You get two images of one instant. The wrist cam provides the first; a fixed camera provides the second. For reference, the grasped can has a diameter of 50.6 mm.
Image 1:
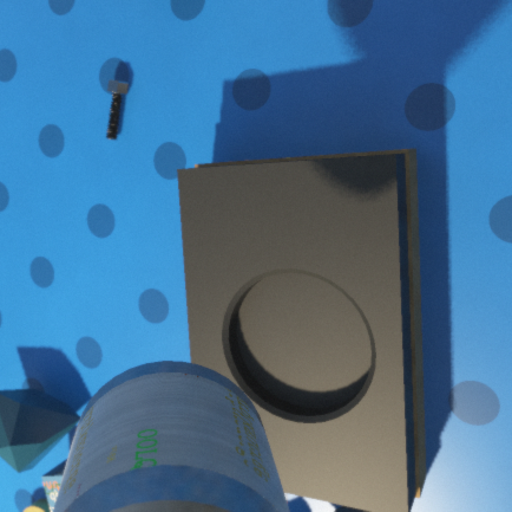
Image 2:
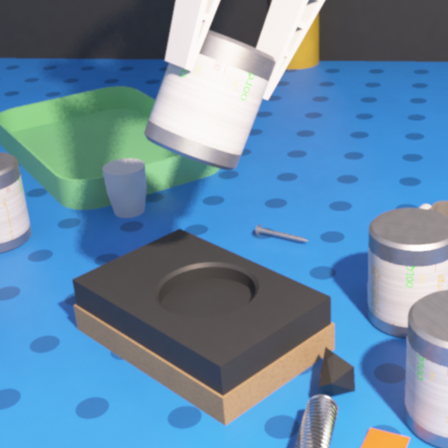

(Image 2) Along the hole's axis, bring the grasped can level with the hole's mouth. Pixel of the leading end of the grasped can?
x=202, y=294

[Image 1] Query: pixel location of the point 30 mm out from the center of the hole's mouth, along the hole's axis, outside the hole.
x=265, y=372

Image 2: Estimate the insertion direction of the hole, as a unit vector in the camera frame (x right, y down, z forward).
[0.05, 0.90, 0.44]

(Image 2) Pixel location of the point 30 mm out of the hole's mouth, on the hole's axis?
x=202, y=241

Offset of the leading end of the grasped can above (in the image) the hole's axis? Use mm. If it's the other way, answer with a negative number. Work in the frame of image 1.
-3.2

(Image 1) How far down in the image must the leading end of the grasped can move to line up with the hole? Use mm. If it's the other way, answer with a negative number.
-3.2

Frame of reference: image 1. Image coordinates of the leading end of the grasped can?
x=170, y=447

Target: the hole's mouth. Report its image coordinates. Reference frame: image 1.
x=294, y=346

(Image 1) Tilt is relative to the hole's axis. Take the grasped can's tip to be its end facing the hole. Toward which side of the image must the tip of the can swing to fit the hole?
Right

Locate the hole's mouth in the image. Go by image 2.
x=206, y=288

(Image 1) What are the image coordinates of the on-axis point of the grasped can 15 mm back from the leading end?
x=170, y=480

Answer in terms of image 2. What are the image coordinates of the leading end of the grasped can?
x=189, y=153

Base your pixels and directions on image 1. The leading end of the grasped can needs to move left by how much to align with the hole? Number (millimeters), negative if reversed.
-5.5

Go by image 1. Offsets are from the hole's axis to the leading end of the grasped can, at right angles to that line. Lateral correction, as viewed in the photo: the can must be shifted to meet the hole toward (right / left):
Right

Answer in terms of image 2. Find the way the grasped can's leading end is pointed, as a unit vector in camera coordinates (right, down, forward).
[-0.36, 0.92, 0.13]

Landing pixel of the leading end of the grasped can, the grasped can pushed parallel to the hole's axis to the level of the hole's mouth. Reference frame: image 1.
x=279, y=352

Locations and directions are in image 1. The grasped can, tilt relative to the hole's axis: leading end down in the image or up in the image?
up

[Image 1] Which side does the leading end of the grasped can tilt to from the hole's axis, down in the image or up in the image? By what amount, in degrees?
2° up

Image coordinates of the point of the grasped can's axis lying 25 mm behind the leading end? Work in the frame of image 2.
x=206, y=108
